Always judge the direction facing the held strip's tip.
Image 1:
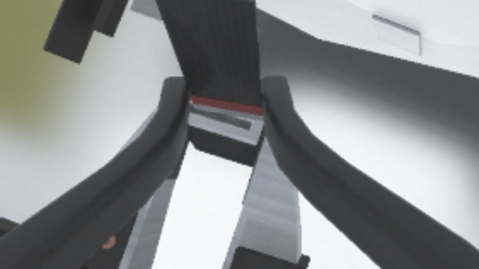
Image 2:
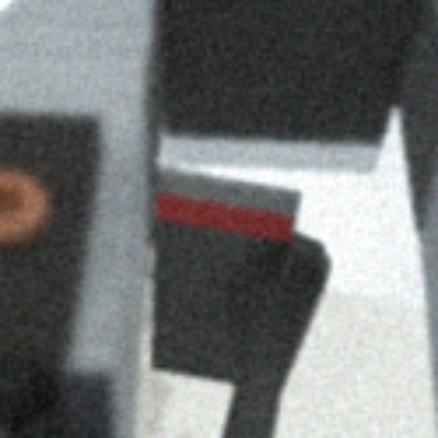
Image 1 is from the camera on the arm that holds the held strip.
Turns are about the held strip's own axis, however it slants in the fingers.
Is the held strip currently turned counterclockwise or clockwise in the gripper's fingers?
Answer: counterclockwise

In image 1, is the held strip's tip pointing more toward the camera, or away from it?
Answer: away
